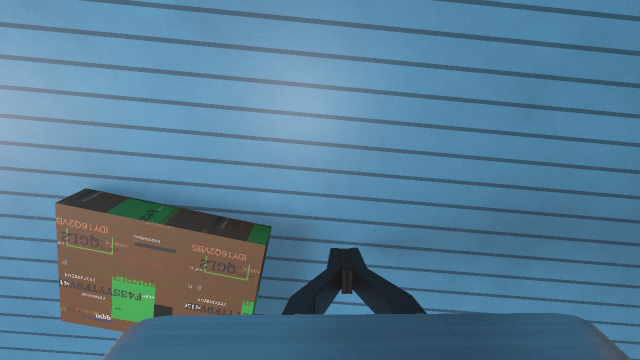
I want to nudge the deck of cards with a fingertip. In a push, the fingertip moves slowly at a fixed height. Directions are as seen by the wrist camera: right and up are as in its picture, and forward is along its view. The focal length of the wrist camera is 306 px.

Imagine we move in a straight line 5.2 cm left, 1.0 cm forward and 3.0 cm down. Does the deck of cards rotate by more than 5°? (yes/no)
yes

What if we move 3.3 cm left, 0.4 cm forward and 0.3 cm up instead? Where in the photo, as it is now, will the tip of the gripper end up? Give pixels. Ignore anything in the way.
(273, 248)

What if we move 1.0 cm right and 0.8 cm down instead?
(365, 276)

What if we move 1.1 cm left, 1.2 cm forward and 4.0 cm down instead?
(320, 332)

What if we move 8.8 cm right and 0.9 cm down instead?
(534, 278)
